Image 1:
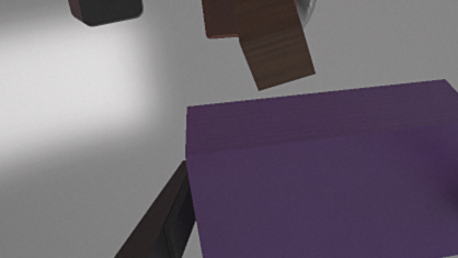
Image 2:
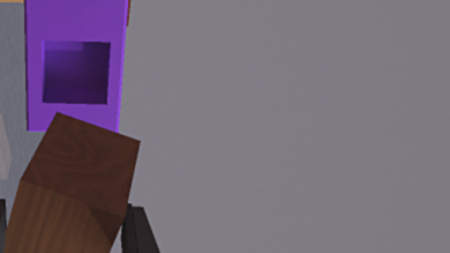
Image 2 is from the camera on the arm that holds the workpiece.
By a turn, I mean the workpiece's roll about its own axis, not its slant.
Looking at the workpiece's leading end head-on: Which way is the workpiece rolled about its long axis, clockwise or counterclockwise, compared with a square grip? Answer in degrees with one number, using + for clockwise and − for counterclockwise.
-14
